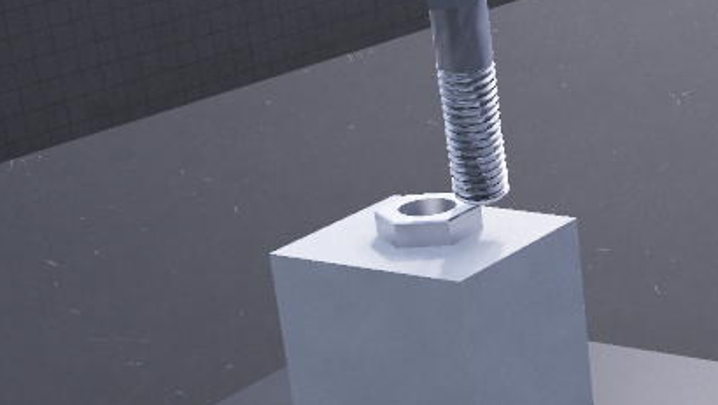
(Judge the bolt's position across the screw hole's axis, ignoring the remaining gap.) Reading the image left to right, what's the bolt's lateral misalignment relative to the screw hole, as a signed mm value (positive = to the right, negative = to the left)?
+11.8 mm

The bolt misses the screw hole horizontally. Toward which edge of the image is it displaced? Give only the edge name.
right

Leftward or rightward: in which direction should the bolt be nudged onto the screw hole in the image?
Leftward

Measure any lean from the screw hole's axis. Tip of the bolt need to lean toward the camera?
Yes

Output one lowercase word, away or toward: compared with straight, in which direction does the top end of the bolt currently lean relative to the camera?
toward
